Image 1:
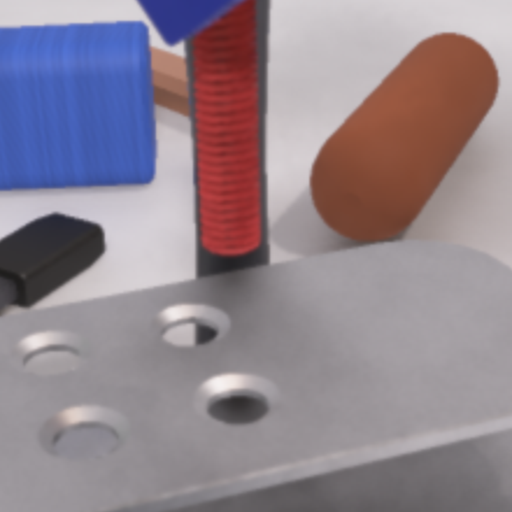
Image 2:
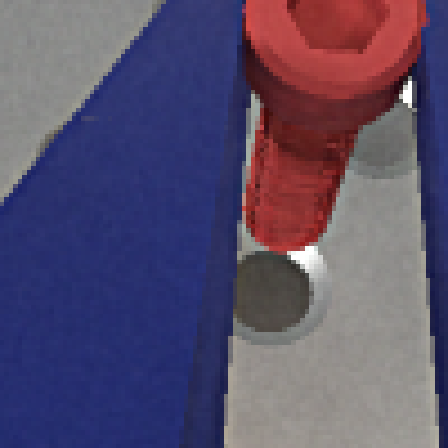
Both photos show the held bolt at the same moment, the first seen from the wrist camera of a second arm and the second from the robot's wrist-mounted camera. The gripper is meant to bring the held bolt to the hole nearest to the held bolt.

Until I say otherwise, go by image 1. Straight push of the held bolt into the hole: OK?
Yes. It's lined up and straight, so guide it straight in.
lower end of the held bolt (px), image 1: (231, 242)
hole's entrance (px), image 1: (237, 398)
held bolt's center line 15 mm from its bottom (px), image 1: (227, 133)
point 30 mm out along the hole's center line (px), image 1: (232, 208)
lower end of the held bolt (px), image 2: (285, 214)
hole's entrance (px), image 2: (269, 287)
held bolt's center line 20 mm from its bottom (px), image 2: (305, 138)
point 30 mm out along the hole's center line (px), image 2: (294, 198)
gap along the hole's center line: 25.2 mm
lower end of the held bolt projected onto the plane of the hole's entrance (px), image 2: (266, 287)
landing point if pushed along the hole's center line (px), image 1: (235, 399)
